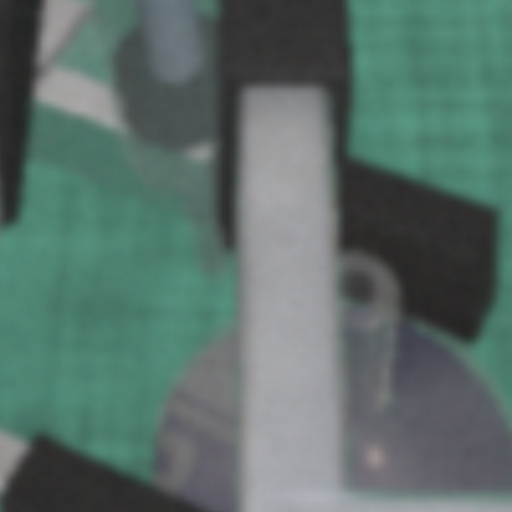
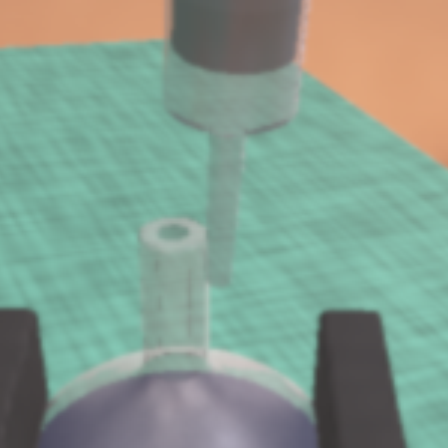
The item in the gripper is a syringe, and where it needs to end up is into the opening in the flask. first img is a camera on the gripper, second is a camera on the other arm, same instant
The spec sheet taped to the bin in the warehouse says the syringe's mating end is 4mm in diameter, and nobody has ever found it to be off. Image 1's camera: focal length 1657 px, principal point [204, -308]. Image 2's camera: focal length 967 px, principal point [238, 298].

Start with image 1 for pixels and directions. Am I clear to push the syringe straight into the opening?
No. Tilt the syringe's back end 7° right, pivoting on its leading end. Move the syringe 15.7 mm right. Then push it straight in.
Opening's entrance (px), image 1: [357, 288]
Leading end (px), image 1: [214, 267]
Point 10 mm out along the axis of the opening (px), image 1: [362, 233]
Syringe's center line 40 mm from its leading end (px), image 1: [169, 24]
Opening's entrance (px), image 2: [172, 232]
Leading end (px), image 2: [217, 279]
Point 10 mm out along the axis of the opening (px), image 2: [170, 162]
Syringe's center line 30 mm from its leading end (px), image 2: [234, 36]
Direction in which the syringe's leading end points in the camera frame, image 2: [-0.07, 0.78, 0.62]
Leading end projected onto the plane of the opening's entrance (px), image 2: [217, 291]
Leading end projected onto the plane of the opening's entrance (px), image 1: [214, 276]
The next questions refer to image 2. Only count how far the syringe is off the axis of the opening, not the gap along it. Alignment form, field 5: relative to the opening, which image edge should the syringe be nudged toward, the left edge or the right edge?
Left edge
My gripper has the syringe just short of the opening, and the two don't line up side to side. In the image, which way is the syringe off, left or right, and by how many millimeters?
Right, 5.5 mm
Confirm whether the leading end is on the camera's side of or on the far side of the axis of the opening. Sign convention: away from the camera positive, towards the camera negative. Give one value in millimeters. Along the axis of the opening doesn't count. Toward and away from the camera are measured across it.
-14.7
